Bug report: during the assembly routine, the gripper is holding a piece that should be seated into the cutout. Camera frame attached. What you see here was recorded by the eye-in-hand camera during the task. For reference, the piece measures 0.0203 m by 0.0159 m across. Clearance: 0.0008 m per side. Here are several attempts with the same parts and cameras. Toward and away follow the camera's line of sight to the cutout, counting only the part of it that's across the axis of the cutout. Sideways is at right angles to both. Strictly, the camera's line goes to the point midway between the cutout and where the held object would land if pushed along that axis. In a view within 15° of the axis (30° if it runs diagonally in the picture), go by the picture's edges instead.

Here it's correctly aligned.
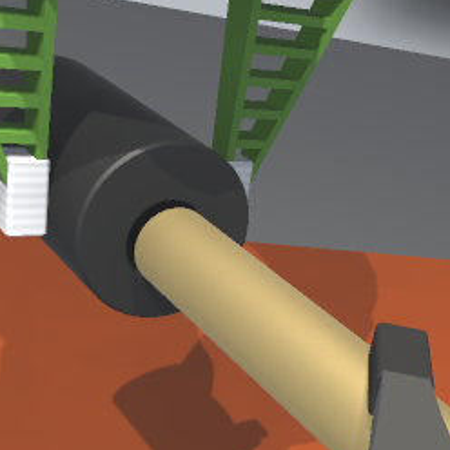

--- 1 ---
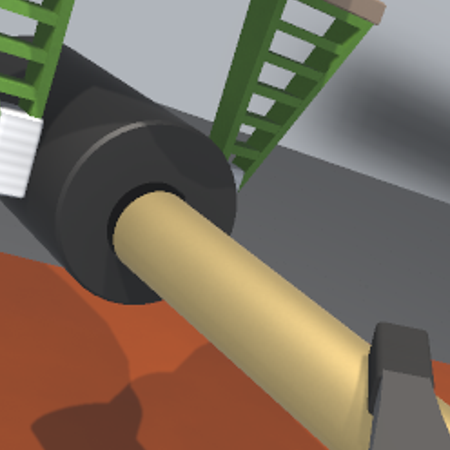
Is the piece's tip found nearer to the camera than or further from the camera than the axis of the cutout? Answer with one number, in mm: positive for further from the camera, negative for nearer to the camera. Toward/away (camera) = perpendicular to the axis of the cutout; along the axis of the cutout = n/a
0.4
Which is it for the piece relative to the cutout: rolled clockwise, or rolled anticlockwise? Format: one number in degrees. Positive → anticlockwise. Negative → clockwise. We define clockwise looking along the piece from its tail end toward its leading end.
-4.8
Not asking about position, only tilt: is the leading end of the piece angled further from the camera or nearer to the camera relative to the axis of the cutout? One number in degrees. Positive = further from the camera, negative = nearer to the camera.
-5.5
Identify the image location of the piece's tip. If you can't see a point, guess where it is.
(151, 231)
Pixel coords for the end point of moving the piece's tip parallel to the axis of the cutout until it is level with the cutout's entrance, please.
(150, 229)

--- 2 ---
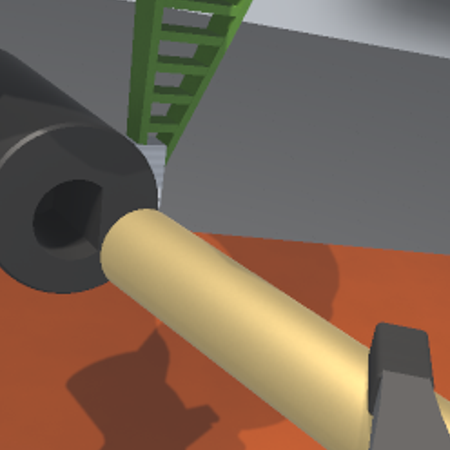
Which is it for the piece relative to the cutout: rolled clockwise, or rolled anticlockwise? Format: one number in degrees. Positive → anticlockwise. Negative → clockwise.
-23.9
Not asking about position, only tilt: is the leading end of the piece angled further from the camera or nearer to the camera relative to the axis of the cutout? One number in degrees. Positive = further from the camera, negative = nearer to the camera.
-5.0
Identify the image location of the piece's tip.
(138, 248)
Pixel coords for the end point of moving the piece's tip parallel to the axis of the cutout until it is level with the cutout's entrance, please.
(89, 205)

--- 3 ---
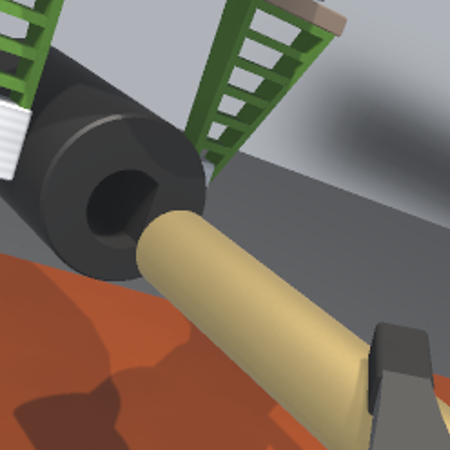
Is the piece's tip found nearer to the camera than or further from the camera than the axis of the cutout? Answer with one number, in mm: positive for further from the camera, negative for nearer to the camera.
0.4
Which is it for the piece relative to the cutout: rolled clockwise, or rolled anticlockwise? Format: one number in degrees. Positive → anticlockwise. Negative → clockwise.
0.0
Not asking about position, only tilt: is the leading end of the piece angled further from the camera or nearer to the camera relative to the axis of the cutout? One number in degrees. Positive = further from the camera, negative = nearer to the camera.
0.4
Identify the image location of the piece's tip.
(174, 248)
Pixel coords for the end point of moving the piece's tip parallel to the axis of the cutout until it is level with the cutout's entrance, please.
(128, 210)

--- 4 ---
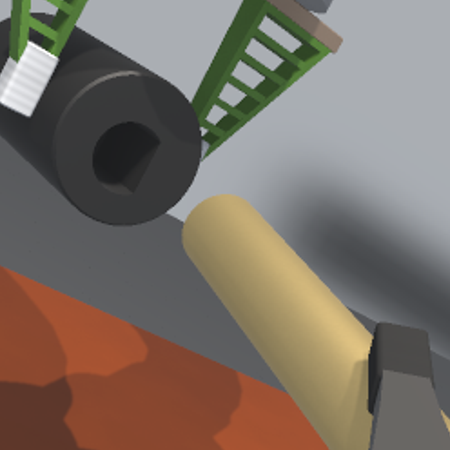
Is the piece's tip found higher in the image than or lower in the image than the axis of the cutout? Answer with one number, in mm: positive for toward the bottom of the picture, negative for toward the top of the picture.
-0.4
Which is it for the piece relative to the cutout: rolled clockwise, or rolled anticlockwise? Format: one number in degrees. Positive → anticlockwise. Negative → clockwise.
-0.6
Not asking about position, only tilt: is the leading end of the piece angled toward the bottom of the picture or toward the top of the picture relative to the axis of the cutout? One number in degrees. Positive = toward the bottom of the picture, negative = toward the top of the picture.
-1.0
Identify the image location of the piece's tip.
(220, 231)
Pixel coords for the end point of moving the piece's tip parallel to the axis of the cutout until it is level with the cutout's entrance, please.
(126, 158)

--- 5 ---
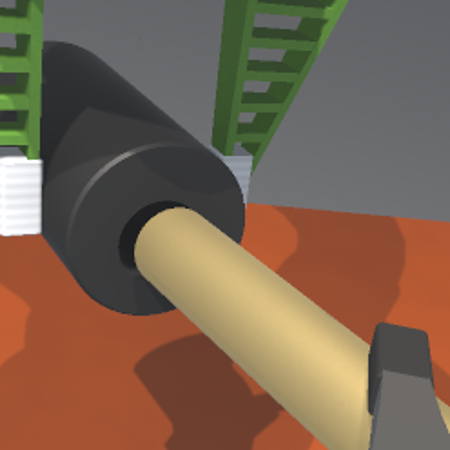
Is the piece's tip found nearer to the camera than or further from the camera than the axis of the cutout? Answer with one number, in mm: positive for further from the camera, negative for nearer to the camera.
1.2
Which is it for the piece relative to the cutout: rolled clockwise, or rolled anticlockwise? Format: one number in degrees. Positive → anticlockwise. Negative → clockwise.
-2.8
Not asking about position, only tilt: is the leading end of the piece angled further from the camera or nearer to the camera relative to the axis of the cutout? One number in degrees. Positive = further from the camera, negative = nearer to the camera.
0.5
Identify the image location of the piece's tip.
(172, 246)
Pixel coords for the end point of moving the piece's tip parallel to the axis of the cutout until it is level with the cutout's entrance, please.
(168, 241)

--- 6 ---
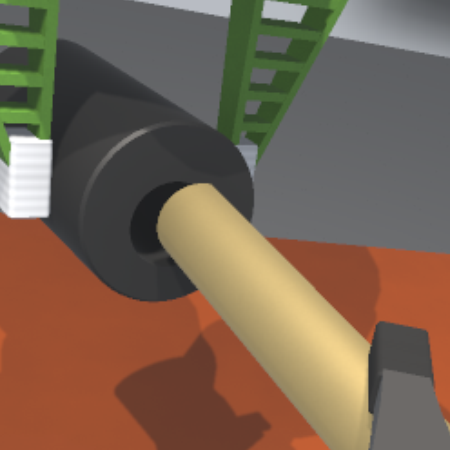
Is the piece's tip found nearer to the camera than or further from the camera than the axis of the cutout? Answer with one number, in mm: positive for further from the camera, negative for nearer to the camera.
3.4
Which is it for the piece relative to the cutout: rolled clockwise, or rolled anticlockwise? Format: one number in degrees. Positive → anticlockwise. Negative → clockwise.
23.1
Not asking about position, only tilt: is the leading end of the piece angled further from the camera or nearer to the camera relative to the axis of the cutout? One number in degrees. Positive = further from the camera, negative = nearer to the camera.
0.6
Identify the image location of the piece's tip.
(196, 221)
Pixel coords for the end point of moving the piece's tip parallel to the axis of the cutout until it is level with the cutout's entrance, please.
(192, 218)
